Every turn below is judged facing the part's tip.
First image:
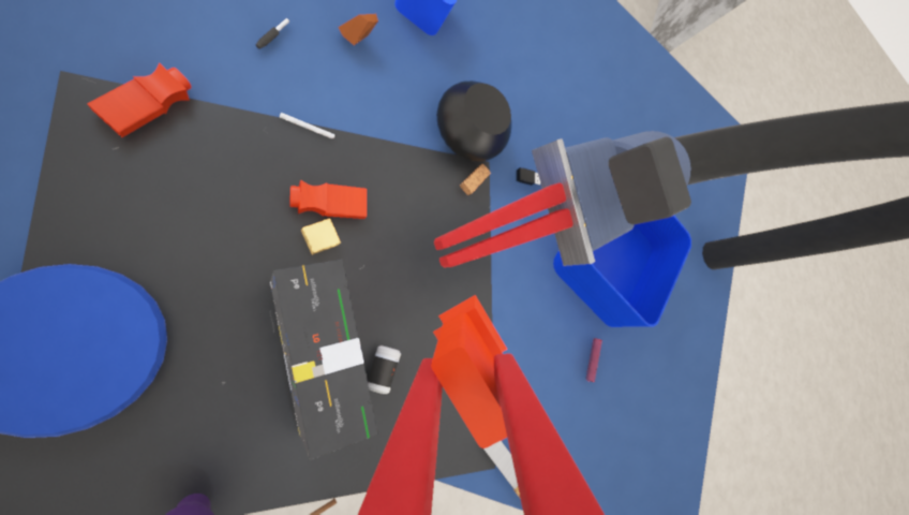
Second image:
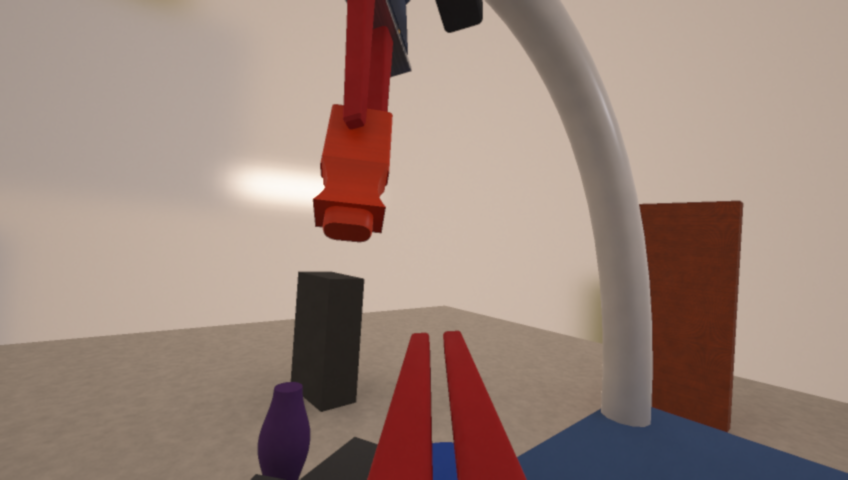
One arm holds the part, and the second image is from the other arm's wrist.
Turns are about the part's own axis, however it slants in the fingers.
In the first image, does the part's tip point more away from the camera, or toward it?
Away

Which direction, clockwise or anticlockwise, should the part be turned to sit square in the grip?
Anticlockwise

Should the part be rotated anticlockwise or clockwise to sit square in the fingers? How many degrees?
Anticlockwise, 27.1°
